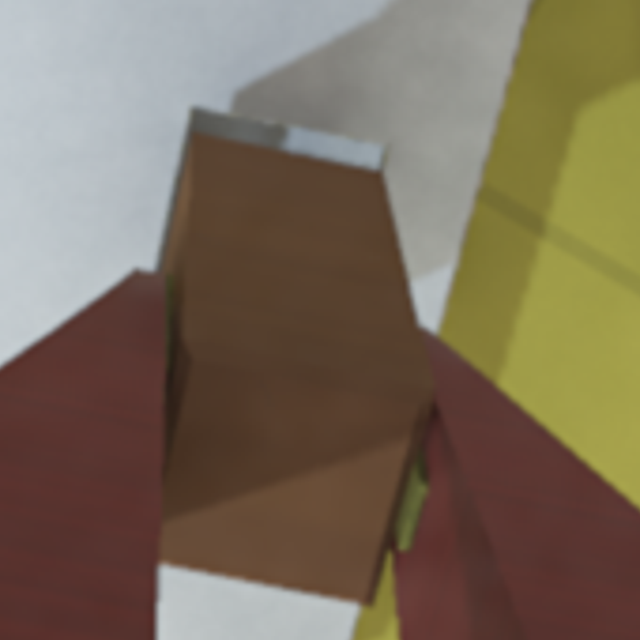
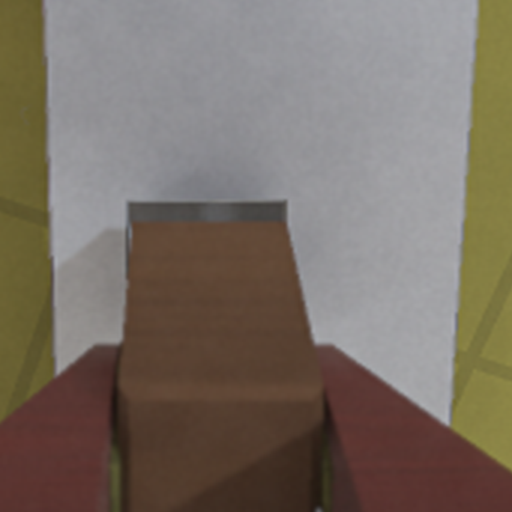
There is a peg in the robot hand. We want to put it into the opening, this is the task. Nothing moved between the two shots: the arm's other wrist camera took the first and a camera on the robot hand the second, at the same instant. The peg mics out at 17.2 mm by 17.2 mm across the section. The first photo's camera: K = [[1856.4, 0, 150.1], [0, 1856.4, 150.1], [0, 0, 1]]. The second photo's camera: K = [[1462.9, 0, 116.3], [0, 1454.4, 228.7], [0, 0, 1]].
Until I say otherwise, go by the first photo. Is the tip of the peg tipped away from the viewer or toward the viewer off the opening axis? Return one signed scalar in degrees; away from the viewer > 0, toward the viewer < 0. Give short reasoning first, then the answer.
If it were straight, the peg would be seen about 22° from end-on
It's seen about 22° from end-on
Its rear end leans 22 - 22 = 0°
=> 0
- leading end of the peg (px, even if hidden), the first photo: [266, 235]
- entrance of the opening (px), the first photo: [267, 218]
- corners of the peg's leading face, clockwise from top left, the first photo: [201, 140], [369, 175], [329, 328], [166, 295]
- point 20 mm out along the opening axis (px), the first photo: [273, 305]
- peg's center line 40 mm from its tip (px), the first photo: [278, 447]
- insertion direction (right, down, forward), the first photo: [0.04, -0.32, 0.95]
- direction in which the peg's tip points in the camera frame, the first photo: [0.04, -0.32, 0.95]
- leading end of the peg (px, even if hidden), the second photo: [208, 289]
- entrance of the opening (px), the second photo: [205, 275]
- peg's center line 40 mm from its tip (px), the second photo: [218, 453]
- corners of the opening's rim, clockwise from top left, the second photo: [128, 202], [285, 202], [281, 346], [129, 345]
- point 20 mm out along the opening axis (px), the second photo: [209, 343]
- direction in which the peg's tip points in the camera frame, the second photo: [0.04, -0.32, 0.95]
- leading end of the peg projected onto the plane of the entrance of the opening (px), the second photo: [208, 275]
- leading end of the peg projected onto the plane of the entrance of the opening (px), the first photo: [265, 217]
